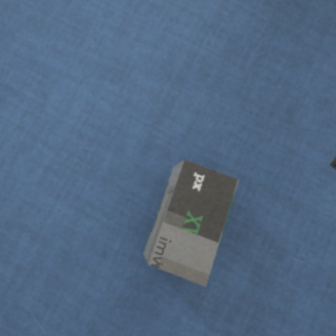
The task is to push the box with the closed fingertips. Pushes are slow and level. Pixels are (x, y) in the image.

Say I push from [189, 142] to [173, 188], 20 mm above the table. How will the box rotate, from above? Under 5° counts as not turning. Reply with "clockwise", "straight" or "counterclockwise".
counterclockwise
